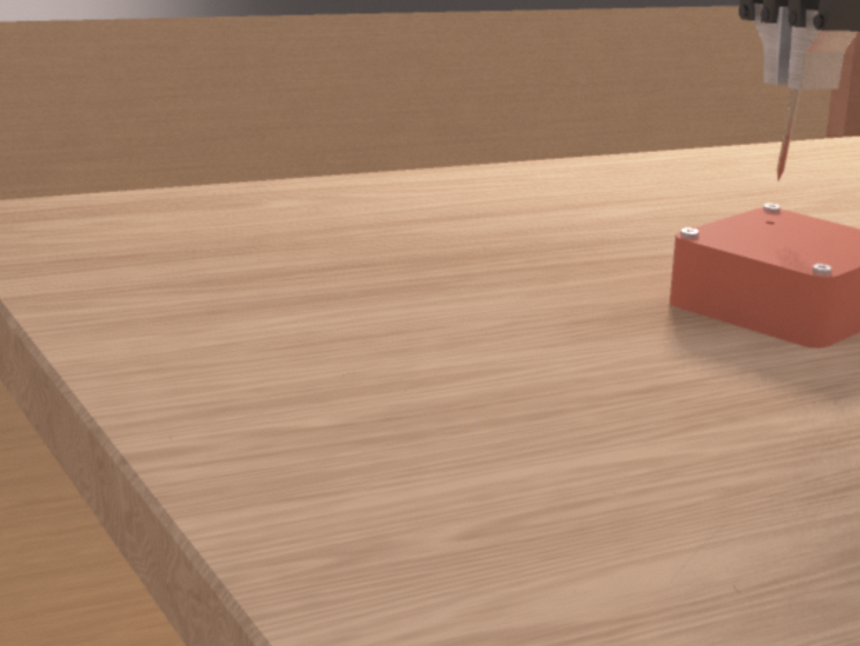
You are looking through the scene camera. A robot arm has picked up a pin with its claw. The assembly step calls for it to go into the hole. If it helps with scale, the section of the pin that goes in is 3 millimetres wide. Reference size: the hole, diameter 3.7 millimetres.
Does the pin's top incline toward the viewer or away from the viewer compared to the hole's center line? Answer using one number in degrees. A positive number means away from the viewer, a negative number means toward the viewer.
-9.3
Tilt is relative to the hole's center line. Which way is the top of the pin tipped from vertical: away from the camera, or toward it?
toward
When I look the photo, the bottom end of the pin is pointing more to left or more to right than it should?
left
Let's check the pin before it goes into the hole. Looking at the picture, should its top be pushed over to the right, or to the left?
Left
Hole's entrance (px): (770, 222)
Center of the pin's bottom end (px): (778, 181)
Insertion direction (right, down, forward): [-0.07, 0.93, 0.36]
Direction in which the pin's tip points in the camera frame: [-0.13, 0.85, 0.51]
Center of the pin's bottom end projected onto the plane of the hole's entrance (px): (773, 224)
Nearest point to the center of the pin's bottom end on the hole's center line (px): (775, 179)
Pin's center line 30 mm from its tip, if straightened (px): (787, 100)
